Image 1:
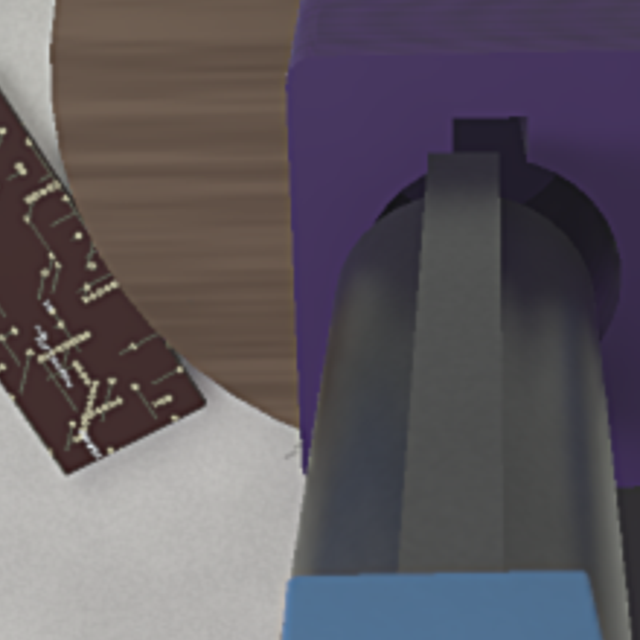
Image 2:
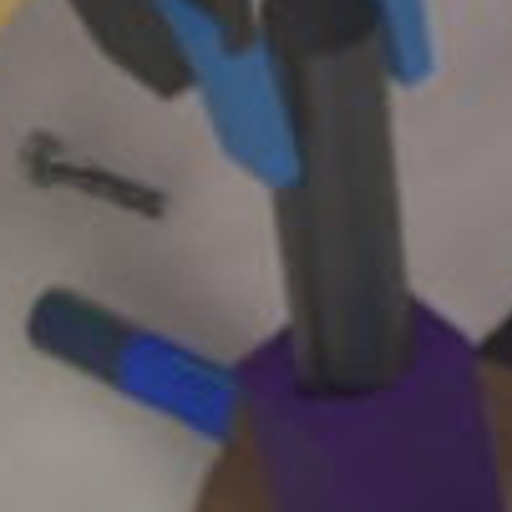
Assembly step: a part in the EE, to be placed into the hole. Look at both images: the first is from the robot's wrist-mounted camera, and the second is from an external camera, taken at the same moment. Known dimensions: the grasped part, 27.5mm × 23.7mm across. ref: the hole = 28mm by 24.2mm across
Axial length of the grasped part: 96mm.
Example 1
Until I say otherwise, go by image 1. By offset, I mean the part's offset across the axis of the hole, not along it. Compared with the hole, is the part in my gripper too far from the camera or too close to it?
It's too far from the camera.

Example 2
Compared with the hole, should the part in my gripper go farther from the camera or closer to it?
It should go closer to the camera.

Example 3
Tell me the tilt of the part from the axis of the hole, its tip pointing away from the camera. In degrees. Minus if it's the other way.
-4

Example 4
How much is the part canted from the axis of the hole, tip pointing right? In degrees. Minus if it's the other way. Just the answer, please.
+3

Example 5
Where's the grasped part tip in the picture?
[464, 310]

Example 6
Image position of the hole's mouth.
[489, 280]

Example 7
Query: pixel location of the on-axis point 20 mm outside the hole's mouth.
[501, 379]

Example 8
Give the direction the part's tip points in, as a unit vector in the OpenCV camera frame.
[0.06, -0.43, 0.90]

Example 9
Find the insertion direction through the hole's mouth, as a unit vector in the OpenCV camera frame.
[0.02, -0.37, 0.93]

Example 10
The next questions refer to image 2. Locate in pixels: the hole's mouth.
[351, 355]

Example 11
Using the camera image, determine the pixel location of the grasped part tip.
[360, 347]

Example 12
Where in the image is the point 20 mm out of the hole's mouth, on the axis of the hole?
[336, 295]

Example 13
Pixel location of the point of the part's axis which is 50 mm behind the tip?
[341, 185]

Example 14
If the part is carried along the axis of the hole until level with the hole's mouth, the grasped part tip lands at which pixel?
[363, 358]

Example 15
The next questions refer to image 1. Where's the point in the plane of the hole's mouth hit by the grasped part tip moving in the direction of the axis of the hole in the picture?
[463, 294]
